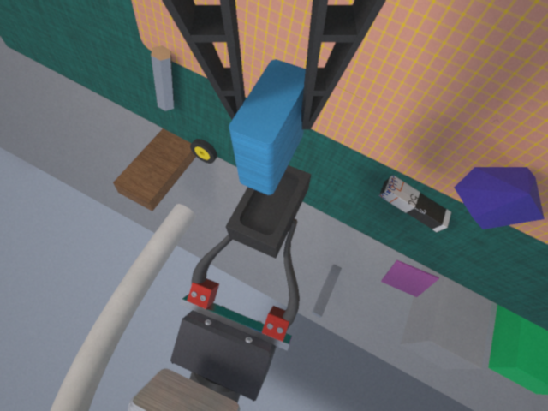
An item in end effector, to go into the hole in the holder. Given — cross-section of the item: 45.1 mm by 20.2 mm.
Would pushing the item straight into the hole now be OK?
Yes. It's lined up and straight, so slide it straight in.
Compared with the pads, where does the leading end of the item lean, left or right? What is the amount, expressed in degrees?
0 deg
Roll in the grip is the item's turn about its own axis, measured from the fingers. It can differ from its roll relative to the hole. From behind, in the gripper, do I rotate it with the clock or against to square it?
against
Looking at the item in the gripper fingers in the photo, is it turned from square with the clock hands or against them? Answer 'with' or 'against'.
with
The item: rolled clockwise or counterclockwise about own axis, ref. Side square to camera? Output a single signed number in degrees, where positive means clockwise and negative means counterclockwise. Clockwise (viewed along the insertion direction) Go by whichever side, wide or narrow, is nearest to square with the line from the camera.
25
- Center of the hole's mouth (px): [270, 199]
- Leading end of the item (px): [272, 156]
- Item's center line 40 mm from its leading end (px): [271, 106]
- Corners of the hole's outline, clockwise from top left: [268, 164], [301, 177], [271, 237], [236, 222]
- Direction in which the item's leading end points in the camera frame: [0.00, 0.43, 0.91]
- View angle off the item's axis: 34 deg
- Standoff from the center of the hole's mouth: 54.1 mm
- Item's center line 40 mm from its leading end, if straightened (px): [271, 106]
